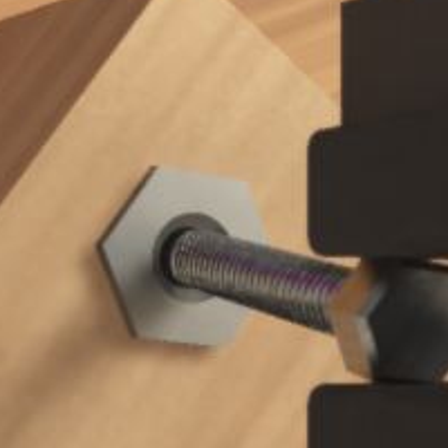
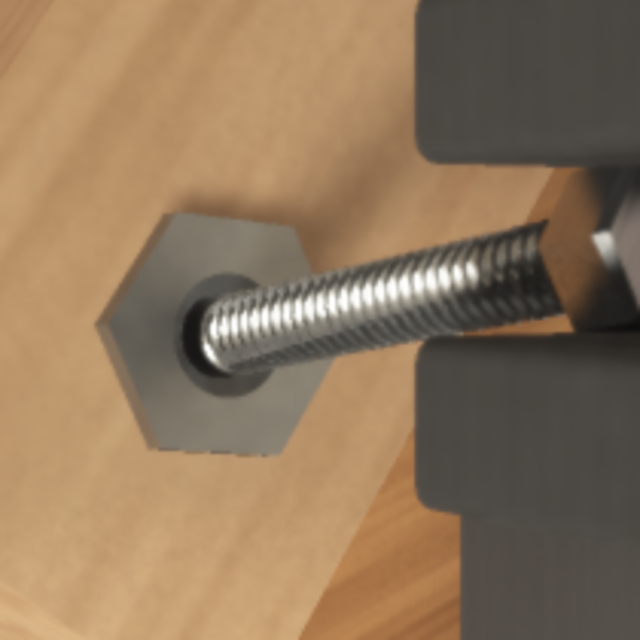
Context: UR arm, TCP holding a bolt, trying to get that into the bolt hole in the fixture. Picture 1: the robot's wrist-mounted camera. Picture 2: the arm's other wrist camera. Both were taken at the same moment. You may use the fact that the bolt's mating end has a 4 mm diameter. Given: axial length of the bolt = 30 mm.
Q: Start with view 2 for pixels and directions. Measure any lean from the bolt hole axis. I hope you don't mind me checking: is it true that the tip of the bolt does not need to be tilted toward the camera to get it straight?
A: Yes
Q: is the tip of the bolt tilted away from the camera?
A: no
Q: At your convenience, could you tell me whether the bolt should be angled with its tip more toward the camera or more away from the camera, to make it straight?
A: Away
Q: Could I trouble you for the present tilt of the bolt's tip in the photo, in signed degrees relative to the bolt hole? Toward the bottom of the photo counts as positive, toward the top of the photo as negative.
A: +5.0°
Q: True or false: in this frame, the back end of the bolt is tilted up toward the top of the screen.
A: True
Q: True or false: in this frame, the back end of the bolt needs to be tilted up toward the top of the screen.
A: False
